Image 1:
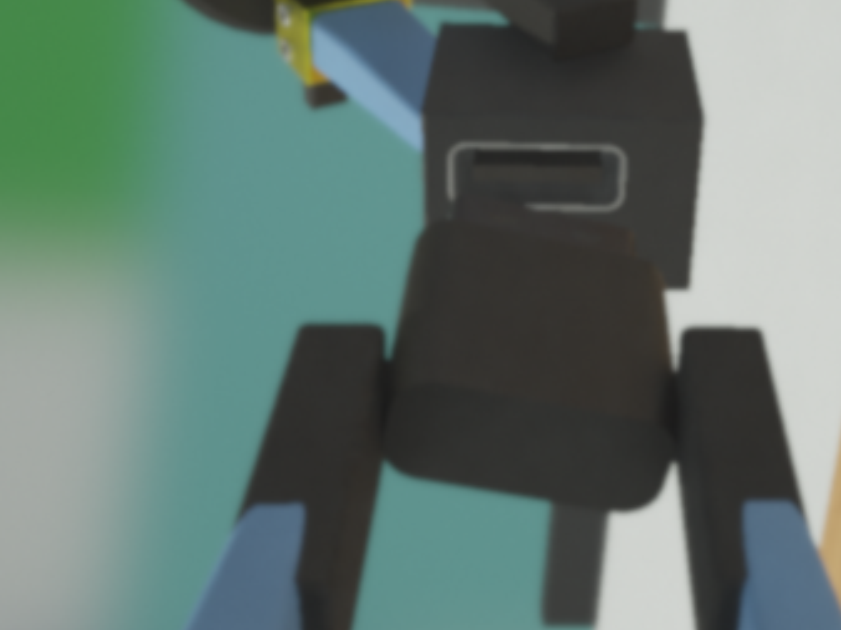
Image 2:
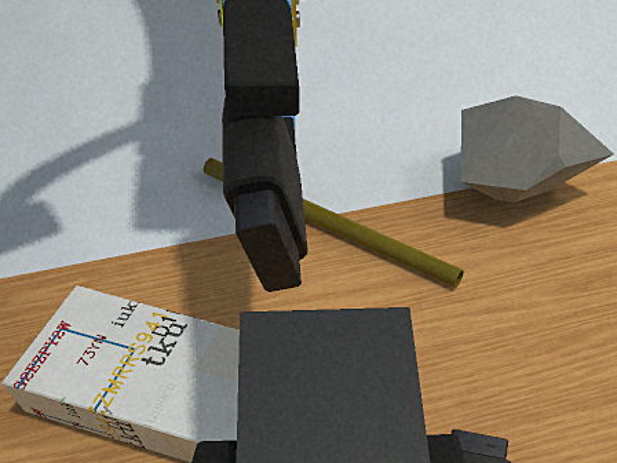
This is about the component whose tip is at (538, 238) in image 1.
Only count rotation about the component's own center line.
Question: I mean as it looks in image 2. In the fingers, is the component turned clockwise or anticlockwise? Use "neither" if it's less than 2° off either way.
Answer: Anticlockwise
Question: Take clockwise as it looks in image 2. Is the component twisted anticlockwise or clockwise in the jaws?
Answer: Anticlockwise
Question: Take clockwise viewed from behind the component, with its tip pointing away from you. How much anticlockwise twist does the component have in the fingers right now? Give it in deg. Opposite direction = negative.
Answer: -13
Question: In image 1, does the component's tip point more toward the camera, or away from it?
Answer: Away
